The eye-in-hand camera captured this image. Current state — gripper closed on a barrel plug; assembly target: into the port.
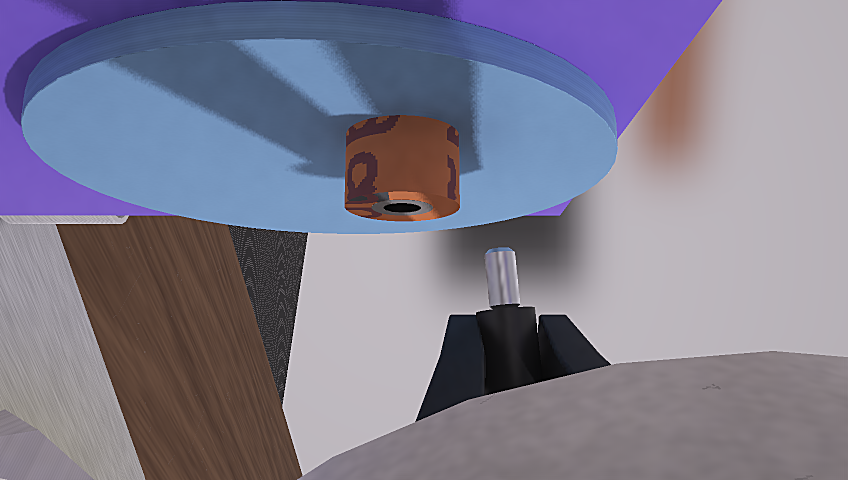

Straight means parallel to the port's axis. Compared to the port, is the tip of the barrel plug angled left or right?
Left.
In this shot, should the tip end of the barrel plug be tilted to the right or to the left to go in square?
It should be tilted to the right.
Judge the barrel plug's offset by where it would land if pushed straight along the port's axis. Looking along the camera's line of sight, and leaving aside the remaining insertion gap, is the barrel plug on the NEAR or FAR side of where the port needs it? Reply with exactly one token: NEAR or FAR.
FAR
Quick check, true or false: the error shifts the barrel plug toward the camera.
False
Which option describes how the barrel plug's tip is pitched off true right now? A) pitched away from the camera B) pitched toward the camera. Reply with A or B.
B
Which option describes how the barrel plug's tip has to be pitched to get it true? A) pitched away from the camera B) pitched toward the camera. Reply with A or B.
A
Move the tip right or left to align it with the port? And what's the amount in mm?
left, 16.4 mm
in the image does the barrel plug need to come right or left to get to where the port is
left
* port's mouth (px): (402, 207)
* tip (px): (499, 249)
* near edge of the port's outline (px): (400, 202)
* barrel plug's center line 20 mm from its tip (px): (510, 361)
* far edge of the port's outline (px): (403, 212)
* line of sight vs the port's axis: 75°
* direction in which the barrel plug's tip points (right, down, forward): [-0.08, -0.98, 0.18]
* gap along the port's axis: 3.6 mm
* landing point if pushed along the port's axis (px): (498, 230)
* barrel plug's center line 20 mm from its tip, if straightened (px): (501, 361)
